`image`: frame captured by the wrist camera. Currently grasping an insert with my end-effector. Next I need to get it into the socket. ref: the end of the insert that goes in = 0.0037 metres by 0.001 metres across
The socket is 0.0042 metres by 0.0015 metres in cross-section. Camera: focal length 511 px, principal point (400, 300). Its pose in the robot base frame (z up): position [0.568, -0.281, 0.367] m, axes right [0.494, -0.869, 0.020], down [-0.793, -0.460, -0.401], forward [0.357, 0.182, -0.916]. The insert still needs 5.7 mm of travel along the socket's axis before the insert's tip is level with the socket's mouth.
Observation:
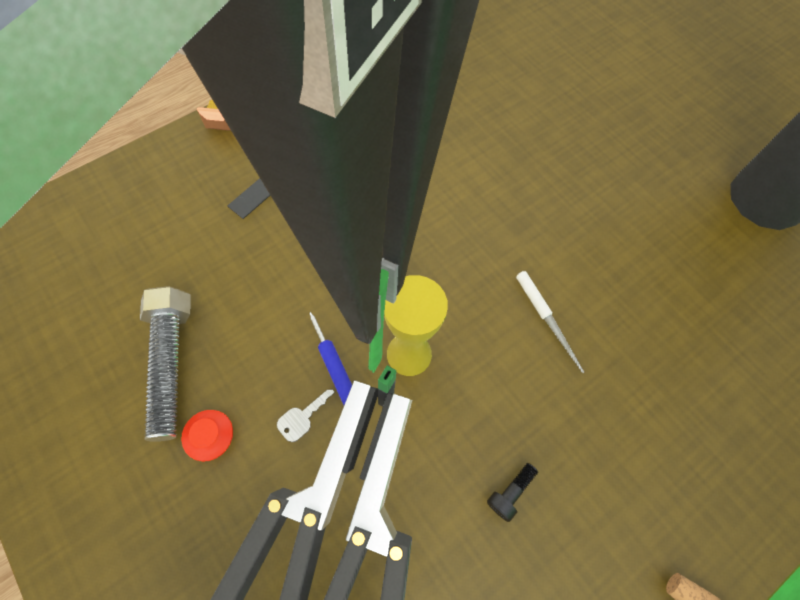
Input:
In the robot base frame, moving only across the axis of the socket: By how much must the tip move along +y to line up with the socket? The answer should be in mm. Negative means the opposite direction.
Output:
-4.2
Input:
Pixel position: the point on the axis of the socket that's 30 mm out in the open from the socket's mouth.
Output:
(388, 348)
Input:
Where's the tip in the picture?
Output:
(374, 370)
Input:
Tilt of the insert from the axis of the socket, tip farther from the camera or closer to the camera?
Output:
closer
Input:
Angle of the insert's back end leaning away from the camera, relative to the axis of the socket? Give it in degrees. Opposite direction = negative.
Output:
2.0
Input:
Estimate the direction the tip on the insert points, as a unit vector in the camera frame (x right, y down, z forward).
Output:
[-0.06, 0.46, 0.88]
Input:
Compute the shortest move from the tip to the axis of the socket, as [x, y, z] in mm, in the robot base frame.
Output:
[2.4, -4.2, -0.1]
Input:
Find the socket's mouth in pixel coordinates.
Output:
(387, 375)
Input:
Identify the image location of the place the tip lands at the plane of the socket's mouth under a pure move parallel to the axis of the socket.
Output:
(374, 374)
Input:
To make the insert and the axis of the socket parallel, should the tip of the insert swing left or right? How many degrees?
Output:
1.2 degrees right
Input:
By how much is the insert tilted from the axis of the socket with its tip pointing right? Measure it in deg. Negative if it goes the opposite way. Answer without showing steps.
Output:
-1.2
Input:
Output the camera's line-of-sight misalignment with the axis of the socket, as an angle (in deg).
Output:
17.2
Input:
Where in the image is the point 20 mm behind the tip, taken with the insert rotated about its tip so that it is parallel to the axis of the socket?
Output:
(374, 352)
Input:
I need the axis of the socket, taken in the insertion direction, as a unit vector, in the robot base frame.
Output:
[-0.04, 0.00, -1.00]
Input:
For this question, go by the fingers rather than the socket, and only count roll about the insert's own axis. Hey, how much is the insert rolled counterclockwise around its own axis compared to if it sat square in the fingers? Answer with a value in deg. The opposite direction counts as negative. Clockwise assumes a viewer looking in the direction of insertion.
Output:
0.0
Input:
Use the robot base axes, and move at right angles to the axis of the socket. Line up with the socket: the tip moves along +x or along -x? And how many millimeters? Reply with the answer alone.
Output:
2.4 mm +x
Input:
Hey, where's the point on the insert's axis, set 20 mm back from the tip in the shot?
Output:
(375, 350)
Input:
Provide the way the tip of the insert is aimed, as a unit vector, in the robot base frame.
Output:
[-0.08, 0.00, -1.00]
